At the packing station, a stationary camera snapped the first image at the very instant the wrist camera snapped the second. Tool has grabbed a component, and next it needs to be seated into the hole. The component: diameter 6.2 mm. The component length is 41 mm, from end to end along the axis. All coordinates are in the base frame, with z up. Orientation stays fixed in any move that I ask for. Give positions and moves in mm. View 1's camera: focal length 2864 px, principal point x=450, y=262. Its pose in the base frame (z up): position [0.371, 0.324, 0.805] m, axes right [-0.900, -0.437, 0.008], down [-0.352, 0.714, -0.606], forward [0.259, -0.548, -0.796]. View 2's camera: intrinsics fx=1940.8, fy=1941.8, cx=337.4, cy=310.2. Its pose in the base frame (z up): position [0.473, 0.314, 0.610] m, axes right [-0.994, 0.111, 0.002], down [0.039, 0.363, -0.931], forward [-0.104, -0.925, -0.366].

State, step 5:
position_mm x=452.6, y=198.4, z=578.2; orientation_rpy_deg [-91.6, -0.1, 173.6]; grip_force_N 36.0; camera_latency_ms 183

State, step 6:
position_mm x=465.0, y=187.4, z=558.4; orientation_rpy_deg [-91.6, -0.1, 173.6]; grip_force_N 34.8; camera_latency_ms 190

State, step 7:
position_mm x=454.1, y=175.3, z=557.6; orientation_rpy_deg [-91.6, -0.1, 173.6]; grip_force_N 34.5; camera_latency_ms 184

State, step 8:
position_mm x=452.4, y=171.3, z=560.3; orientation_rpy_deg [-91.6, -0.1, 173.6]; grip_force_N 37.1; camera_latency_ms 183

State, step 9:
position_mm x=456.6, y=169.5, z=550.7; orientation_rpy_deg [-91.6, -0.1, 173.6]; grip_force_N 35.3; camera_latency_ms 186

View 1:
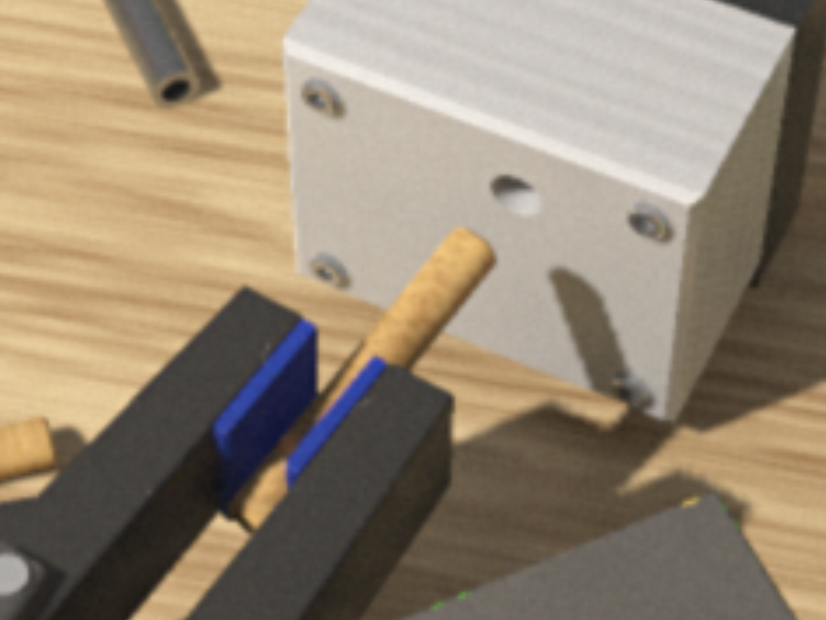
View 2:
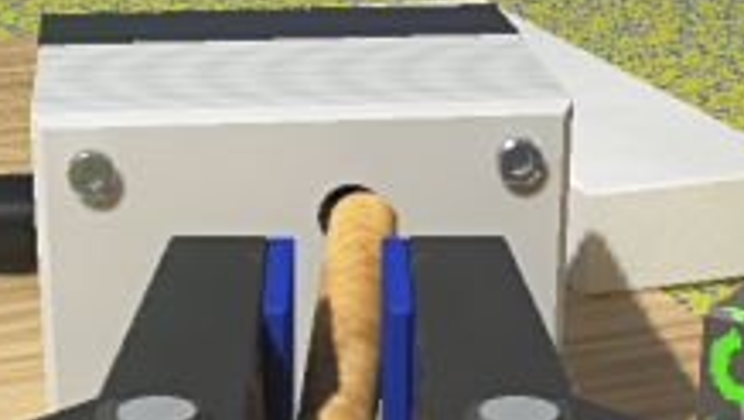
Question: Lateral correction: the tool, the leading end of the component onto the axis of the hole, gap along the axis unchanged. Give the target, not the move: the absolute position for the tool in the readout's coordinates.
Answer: x=456.6, y=169.5, z=547.6
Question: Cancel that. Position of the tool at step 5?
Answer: x=452.6, y=198.4, z=578.2
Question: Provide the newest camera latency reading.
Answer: 186 ms
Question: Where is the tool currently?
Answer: x=456.6, y=169.5, z=550.7
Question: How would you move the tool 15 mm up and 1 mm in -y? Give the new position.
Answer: x=456.6, y=168.5, z=565.7
